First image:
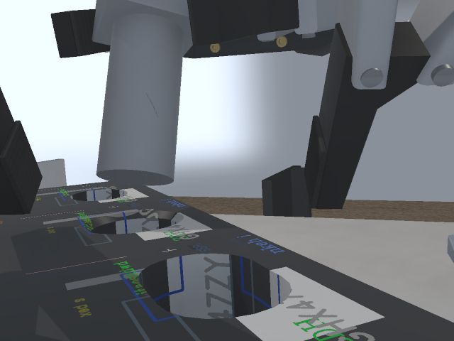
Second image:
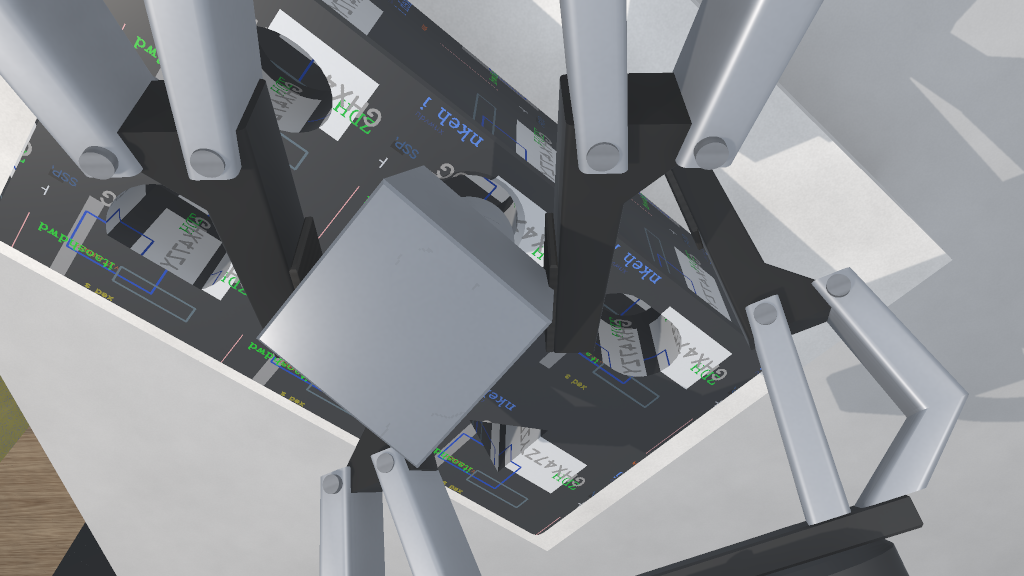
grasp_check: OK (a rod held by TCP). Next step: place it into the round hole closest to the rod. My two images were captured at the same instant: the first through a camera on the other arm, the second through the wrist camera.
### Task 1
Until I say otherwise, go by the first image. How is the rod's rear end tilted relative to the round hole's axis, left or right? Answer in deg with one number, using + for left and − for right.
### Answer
-9.5

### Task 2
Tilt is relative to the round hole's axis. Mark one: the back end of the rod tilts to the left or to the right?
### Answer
right

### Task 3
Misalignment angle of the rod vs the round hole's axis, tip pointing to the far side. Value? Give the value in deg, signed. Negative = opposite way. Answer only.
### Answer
-18.4

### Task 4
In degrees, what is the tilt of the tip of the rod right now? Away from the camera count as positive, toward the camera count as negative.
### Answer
-18.4°

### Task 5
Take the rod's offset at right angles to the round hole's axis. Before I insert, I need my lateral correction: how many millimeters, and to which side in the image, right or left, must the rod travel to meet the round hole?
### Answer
1 mm, left

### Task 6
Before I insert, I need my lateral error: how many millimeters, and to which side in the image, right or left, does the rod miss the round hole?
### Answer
1 mm, right
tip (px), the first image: [135, 178]
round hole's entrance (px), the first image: [133, 221]
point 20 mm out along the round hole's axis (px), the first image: [128, 153]
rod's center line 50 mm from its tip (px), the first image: [149, 24]
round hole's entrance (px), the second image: [469, 222]
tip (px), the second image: [469, 241]
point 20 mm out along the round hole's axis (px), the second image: [464, 262]
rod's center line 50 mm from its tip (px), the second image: [434, 287]
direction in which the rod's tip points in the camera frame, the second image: [0.07, -0.23, 0.97]
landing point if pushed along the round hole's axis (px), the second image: [472, 217]
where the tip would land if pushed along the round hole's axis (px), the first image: [138, 220]

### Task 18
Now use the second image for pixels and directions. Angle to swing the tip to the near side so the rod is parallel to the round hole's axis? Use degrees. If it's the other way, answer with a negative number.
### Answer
19.7

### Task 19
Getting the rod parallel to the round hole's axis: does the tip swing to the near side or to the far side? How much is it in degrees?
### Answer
near side, 19.7 degrees
